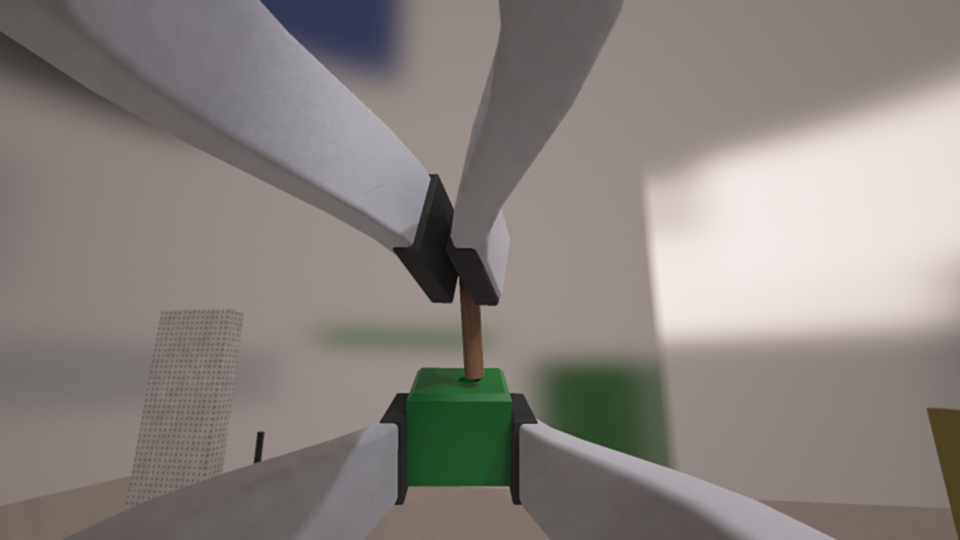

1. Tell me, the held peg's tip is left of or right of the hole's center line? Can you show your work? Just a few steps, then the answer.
Tip at (474, 375), hole at (469, 378)
Gap along the axis ≈ 3.0 mm
Pushed straight in, it lands at (474, 386)
Its miss has a component of 5.0 px right
Scale that way ≈ 3.78 px/mm
Offset = 5.0 / 3.78 = 1.3 mm
So: Right
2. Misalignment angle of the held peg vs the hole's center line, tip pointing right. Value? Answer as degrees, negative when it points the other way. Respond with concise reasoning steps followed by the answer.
Tip at (474, 375)
20 mm back along its center line: (470, 298)
If it were straight, that would be at (474, 298)
The difference has a component of 4.9 px left
At about 3.98 px/mm, that's 4.9 / 3.98 = 1.2 mm
Its rear end leans asin(1.2 / 20) = 3° that way, so its tip points right
So: 3
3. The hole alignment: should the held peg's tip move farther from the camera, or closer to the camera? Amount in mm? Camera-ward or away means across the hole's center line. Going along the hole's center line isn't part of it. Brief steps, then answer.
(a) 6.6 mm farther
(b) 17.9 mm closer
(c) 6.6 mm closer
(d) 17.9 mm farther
Tip at (474, 375), hole at (469, 378)
Gap along the axis ≈ 3.0 mm
Pushed straight in, it lands at (474, 386)
Its miss has a component of 8.4 px closer to the camera
Scale that way ≈ 1.27 px/mm
Offset = 8.4 / 1.27 = 6.6 mm
So: a
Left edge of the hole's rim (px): (458, 378)
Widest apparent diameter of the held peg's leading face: 19 px
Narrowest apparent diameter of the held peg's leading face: 7 px
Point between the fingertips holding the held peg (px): (470, 268)
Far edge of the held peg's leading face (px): (474, 372)
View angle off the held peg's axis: 70 degrees
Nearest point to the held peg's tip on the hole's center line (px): (469, 367)
